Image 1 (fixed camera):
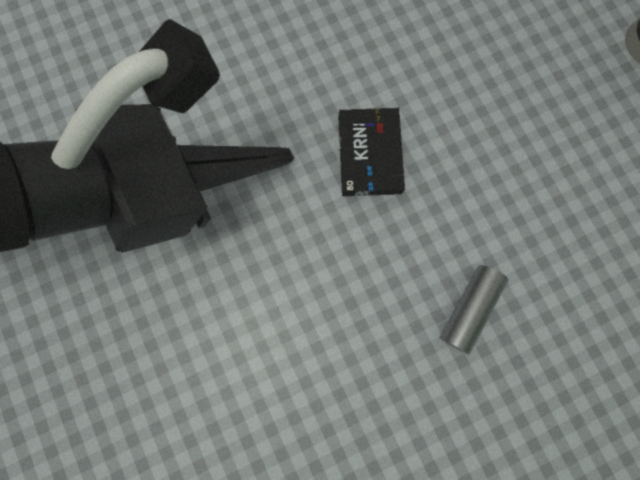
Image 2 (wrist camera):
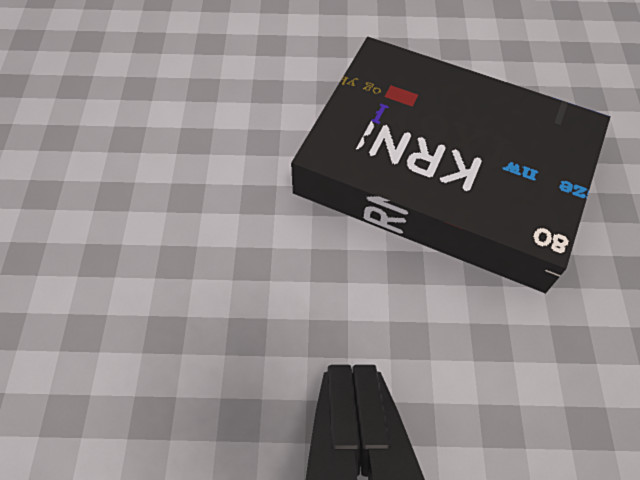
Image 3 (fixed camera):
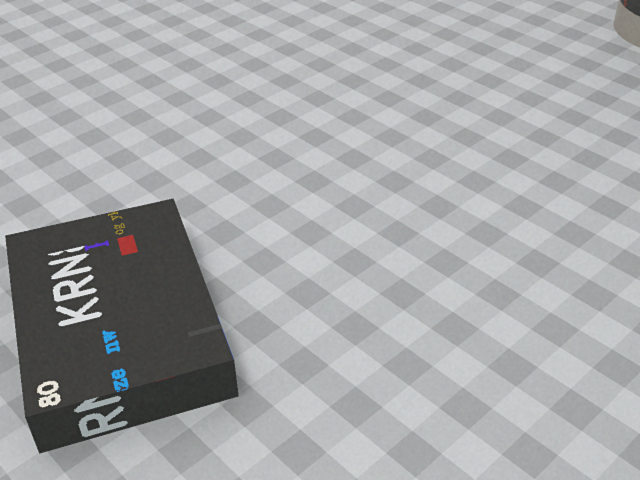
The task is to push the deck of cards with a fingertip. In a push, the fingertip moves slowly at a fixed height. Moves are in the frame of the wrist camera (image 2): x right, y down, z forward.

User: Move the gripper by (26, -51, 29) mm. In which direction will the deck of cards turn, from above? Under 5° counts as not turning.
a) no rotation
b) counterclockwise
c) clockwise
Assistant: a

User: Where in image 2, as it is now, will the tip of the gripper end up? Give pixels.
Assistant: (431, 187)

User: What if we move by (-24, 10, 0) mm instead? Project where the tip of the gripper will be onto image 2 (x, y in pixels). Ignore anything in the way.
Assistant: (257, 415)
